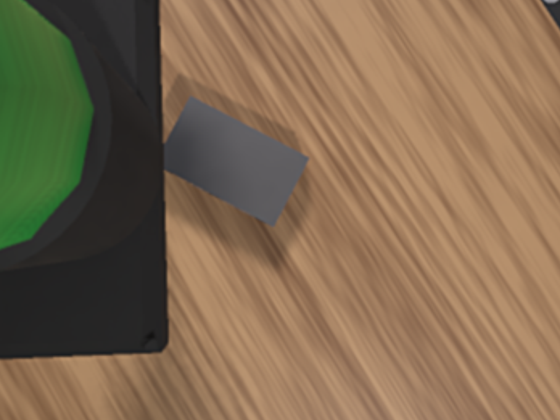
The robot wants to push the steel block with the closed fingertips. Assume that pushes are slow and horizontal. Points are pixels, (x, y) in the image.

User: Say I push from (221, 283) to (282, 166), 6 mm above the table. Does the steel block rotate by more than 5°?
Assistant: Yes
